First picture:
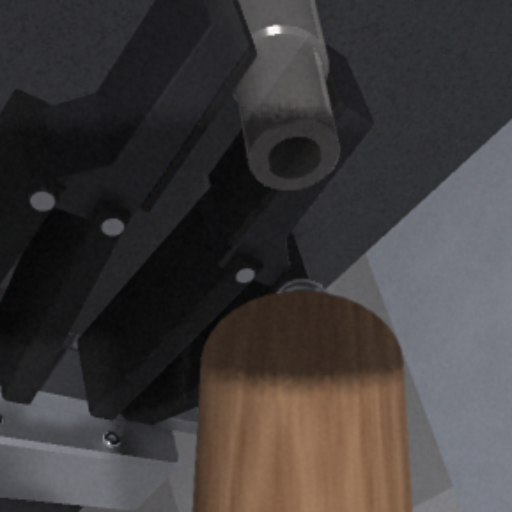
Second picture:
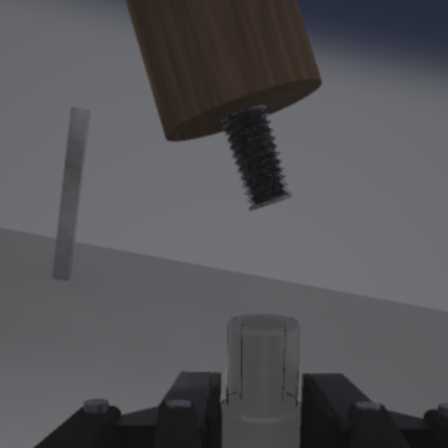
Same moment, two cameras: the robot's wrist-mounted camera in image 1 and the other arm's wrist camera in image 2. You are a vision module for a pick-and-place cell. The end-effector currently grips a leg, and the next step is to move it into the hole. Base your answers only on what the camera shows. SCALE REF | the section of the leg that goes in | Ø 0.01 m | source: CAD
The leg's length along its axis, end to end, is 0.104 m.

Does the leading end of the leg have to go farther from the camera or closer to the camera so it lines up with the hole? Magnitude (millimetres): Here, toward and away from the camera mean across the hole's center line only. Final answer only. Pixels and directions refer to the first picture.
4.0 mm closer
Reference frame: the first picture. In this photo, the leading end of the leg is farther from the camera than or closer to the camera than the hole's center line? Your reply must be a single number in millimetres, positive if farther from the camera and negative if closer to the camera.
4.0
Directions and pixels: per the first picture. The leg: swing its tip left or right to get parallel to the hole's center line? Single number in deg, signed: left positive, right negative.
7
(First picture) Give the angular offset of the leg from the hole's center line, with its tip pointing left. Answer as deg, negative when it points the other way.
-7
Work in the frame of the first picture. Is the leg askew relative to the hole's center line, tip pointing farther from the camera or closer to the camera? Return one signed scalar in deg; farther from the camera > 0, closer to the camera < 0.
19
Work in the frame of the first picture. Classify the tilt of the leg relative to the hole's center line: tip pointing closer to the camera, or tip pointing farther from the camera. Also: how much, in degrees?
19° farther
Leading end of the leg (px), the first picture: (302, 299)
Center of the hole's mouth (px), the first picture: (294, 158)
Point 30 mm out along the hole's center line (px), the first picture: (321, 294)
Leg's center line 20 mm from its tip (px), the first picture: (302, 377)
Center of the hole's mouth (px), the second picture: (263, 323)
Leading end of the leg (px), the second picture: (270, 204)
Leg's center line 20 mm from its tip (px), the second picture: (241, 108)
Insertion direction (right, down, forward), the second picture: [0.00, 0.94, 0.35]
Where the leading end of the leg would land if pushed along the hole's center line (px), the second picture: (267, 329)
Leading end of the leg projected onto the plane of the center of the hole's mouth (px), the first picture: (279, 177)
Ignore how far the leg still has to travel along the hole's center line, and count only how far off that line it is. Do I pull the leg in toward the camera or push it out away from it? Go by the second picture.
Push it out away from the camera, 5.3 mm.
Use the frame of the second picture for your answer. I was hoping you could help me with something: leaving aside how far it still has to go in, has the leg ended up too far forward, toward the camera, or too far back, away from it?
forward
